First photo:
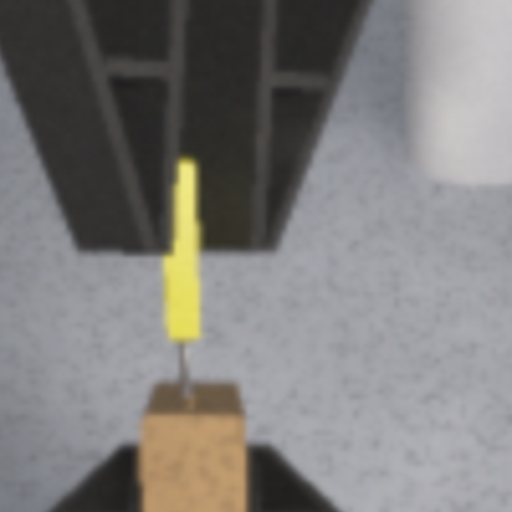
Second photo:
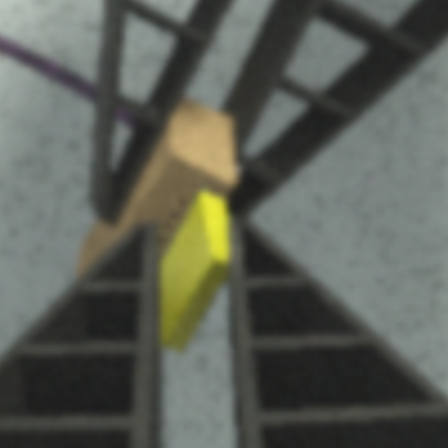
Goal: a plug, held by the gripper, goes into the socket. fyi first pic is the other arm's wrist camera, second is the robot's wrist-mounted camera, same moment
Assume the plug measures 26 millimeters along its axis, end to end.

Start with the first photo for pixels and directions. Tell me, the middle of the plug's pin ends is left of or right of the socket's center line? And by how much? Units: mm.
0.8 mm left
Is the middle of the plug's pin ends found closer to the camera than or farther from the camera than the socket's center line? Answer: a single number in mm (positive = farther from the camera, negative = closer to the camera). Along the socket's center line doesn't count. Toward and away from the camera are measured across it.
-5.2
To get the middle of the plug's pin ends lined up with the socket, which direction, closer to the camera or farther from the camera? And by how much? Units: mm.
5.2 mm farther
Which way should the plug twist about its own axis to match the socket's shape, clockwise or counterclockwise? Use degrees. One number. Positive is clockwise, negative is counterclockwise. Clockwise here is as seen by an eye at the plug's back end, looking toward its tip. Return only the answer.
2
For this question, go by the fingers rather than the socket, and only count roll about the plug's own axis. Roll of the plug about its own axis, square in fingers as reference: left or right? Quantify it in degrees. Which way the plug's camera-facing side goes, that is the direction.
28° left
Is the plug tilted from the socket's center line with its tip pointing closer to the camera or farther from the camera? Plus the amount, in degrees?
3° farther
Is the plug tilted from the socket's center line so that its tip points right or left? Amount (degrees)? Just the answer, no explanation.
3° right
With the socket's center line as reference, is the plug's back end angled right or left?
left
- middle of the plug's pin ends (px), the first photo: (185, 386)
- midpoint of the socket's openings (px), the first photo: (192, 401)
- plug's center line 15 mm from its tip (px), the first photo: (179, 255)
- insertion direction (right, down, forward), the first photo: [0.00, 1.00, 0.09]
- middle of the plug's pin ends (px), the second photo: (184, 219)
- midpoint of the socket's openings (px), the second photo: (164, 234)
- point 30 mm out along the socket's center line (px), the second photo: (161, 345)
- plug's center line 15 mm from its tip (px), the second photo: (191, 267)
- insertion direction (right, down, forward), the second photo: [-0.03, -0.43, 0.90]
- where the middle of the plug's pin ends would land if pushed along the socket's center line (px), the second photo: (184, 211)
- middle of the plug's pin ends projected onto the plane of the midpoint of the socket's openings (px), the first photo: (185, 406)
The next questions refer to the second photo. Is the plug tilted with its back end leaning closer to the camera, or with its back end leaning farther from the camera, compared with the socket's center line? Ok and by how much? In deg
2° closer
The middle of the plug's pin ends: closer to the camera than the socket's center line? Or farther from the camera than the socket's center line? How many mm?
4.3 mm closer
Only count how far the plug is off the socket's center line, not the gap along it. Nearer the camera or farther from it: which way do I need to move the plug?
Farther from it.
